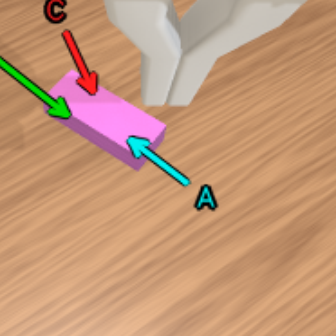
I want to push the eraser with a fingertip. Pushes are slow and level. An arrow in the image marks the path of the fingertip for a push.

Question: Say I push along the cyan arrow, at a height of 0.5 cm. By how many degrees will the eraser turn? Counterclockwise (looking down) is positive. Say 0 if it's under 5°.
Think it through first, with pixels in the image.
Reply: The push goes from (186, 182) to (131, 140).
In the image, it goes mostly left.
The center of mass is at (103, 118).
The push's line passes through the center of mass.
Pushing left, through the center of mass, slides it with almost no turn.
Answer: 0
